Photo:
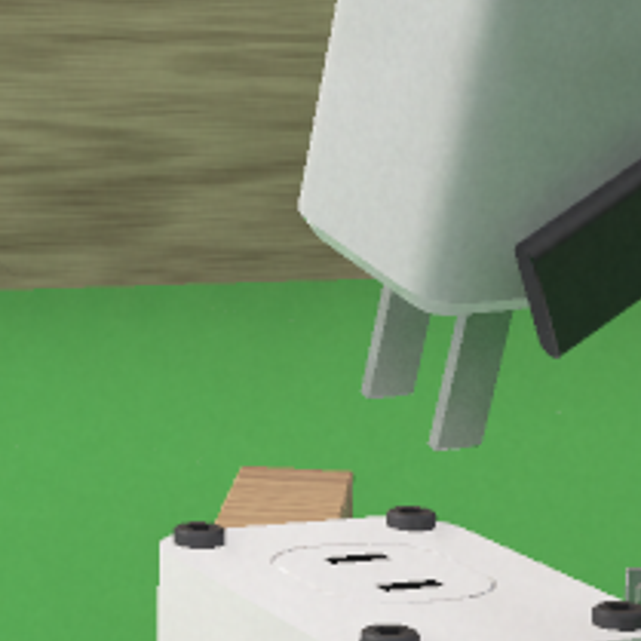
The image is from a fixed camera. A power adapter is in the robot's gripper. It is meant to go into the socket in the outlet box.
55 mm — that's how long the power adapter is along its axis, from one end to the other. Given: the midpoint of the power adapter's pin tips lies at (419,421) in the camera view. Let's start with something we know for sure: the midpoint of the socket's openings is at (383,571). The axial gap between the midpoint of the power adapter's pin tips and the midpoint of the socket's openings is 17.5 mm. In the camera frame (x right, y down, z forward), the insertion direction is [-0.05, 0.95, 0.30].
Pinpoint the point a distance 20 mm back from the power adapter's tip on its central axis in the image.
(457,252)

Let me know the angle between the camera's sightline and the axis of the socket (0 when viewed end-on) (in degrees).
76°

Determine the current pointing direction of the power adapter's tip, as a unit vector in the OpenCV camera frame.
[-0.21, 0.84, 0.50]

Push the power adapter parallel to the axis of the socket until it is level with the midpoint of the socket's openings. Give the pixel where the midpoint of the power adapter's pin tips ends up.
(412,575)

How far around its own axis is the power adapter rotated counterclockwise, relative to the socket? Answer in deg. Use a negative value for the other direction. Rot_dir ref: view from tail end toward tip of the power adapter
10

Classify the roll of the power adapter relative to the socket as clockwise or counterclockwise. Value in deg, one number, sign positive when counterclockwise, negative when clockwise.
10

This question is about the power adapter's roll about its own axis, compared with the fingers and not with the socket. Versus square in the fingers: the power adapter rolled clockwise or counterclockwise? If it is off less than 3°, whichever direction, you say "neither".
neither

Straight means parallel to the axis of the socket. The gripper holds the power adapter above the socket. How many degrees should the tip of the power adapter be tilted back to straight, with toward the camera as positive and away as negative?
+13°

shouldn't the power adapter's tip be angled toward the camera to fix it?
yes

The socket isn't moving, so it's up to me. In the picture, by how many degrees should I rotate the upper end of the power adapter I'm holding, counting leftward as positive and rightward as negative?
9°

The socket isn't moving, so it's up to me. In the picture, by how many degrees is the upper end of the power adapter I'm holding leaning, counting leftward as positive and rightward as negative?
-9°

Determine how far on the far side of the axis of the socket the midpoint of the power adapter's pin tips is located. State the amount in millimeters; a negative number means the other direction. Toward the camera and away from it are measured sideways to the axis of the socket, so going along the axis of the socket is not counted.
-1.0

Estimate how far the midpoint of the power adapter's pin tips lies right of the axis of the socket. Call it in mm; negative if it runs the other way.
3.3

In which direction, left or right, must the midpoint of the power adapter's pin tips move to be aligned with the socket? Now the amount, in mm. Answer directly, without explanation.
Left, 3.3 mm

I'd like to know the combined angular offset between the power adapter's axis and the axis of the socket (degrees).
16°

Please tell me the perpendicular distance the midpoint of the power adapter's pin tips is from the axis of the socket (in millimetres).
3.5 mm
